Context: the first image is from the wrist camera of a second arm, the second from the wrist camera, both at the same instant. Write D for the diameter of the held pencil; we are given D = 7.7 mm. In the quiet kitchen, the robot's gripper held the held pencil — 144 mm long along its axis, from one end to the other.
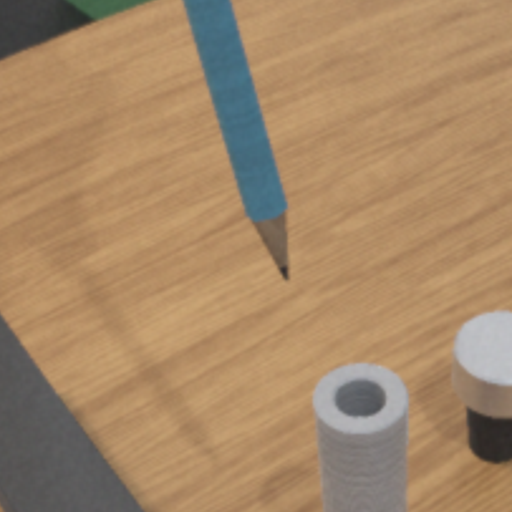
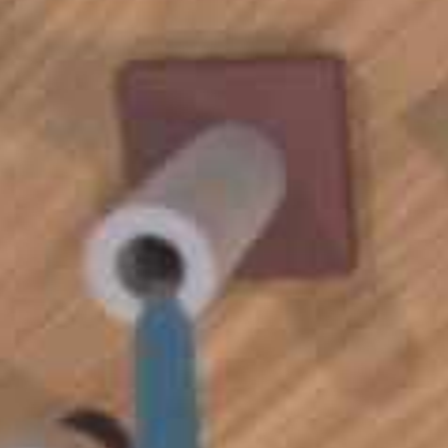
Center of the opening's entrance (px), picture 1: (360, 396)
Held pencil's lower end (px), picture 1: (287, 280)
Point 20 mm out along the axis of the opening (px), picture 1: (357, 329)
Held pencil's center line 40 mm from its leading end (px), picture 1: (228, 77)
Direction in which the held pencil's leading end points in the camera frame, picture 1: [0.20, 0.79, 0.58]
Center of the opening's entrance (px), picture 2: (149, 269)
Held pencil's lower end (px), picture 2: (162, 276)
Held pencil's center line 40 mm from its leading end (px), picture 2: (165, 428)
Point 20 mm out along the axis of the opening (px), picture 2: (119, 302)
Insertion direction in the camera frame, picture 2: [0.02, -0.37, 0.93]
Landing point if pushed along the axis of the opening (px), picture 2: (219, 209)
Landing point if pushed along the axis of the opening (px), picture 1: (302, 429)
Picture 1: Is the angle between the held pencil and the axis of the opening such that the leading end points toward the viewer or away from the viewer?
Toward
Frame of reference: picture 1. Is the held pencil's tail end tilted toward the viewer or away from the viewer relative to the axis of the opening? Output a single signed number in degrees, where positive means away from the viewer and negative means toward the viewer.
13.1
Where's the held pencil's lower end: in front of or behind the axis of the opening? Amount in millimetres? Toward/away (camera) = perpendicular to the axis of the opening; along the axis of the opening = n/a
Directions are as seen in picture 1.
In front, 8.4 mm
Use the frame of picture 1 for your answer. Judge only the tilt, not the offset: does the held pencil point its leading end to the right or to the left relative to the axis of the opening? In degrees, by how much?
Right, 10.2°
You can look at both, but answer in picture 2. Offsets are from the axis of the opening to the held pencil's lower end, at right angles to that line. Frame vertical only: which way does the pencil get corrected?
Toward the bottom
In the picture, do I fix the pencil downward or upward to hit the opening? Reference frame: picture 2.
Fix it downward in the picture.
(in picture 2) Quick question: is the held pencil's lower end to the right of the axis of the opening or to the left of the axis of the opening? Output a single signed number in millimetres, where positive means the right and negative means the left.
11.9
